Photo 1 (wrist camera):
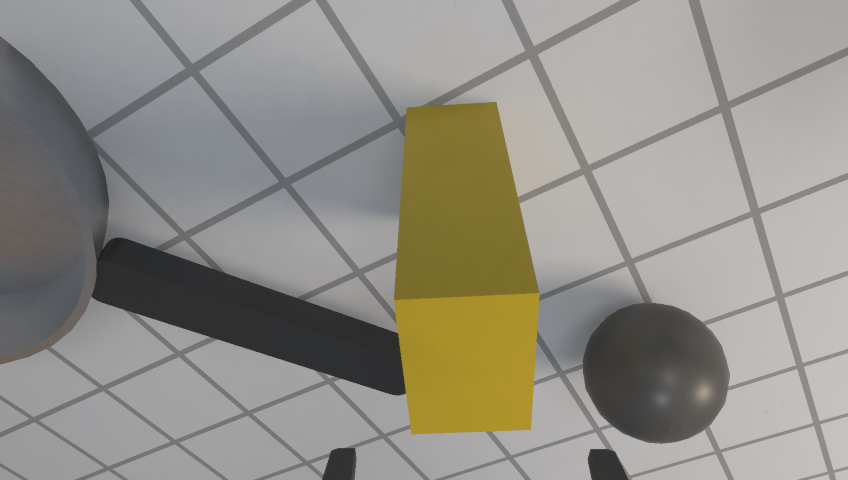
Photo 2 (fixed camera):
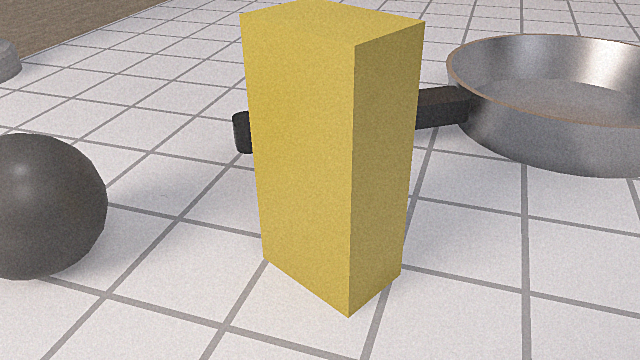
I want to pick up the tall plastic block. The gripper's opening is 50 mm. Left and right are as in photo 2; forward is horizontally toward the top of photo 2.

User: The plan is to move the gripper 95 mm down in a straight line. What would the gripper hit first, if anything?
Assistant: The tall plastic block
